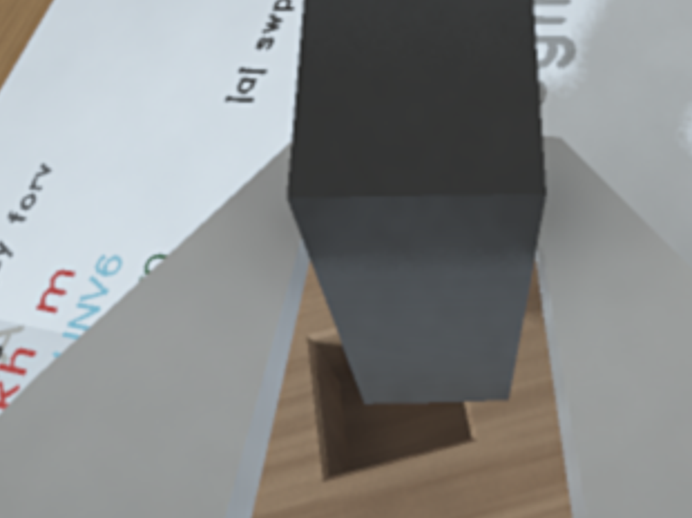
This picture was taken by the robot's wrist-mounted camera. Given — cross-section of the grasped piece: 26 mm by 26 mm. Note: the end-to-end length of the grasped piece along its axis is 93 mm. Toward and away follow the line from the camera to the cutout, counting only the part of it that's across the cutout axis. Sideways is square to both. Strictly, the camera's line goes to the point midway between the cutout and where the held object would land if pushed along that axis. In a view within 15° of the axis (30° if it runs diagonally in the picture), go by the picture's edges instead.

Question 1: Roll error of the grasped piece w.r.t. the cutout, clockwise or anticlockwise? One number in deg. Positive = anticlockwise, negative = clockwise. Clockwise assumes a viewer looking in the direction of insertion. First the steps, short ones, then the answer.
Across its tip, its midline runs from (367, 331) to (506, 329)
Matched to the cutout, that would run from (368, 345) to (504, 315)
So it's rolled about 12° clockwise
Answer: -12
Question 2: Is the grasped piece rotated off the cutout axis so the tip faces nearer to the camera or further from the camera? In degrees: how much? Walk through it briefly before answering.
If it were straight, the grasped piece would be seen about 26° from end-on
It's seen about 16° from end-on
Its back end leans 26 - 16 = 10° nearer to the camera, so its tip points further from the camera
Answer: 10° further
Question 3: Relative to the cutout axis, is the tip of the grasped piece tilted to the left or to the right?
left
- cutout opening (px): (388, 385)
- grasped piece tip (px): (436, 330)
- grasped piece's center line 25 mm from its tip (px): (433, 287)
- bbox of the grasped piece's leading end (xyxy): [364, 262, 508, 403]
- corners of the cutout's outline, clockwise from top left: (311, 338), (443, 303), (471, 436), (327, 475)
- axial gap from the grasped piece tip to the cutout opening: 16.4 mm
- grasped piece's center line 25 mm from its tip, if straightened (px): (412, 268)
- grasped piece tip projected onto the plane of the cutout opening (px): (450, 364)
